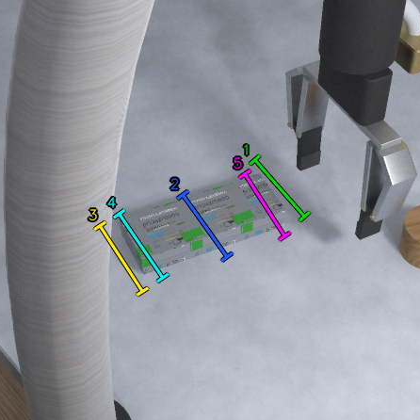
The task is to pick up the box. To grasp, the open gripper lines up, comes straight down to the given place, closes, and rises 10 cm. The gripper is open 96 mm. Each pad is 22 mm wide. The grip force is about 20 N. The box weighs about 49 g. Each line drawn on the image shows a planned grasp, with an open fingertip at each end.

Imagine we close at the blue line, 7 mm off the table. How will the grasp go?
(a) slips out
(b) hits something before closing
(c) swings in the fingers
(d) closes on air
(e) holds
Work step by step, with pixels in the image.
Open fingertips: [182, 194] and [227, 256]
Way in: clear.
The fingers overlap it by 15 mm from their tips.
Width at the pads: 58 mm
Once gripped, the pads press on it head-on.
Weight: about 49 g
Center of mass: [203, 222], 1 mm horizontally from the middle of where it's gripped
The pads can hold that.
Answer: e
